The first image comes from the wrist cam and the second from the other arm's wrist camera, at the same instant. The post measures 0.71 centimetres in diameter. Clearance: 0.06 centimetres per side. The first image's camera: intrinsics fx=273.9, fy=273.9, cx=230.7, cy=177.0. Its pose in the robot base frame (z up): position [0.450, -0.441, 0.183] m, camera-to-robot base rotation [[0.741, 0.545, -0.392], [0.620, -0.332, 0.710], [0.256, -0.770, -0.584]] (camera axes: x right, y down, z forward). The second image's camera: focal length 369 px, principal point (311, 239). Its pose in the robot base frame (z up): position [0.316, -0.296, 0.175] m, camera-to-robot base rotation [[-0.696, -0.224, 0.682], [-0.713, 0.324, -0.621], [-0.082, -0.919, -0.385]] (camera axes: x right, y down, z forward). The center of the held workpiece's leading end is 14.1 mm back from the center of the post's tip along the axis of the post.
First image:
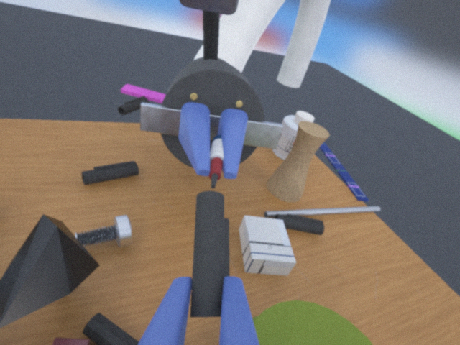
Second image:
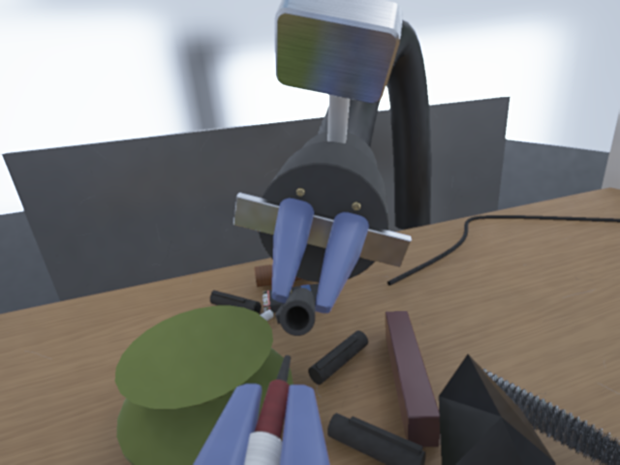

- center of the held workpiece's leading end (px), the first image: (210, 196)
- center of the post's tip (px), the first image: (213, 186)
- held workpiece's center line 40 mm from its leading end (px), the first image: (207, 293)
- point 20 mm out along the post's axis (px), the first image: (209, 210)
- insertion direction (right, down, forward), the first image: [0.03, -0.49, 0.87]
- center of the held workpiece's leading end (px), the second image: (297, 318)
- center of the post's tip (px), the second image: (287, 357)
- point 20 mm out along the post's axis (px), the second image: (299, 313)
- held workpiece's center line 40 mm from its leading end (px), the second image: (301, 303)
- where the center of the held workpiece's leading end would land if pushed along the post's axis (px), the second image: (288, 349)
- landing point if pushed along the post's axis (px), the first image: (213, 180)
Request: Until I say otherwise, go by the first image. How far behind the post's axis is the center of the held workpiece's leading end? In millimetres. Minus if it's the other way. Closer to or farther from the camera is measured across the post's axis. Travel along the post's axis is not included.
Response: -4
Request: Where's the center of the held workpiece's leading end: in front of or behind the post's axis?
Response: in front
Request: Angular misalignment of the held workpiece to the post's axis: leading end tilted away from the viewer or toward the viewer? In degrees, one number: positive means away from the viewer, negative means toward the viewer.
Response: -34
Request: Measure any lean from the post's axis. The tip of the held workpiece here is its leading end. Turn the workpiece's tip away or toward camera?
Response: away
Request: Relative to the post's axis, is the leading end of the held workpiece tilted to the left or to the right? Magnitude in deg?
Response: left, 7 deg
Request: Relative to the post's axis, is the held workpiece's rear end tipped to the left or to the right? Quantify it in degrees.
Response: right, 7 deg
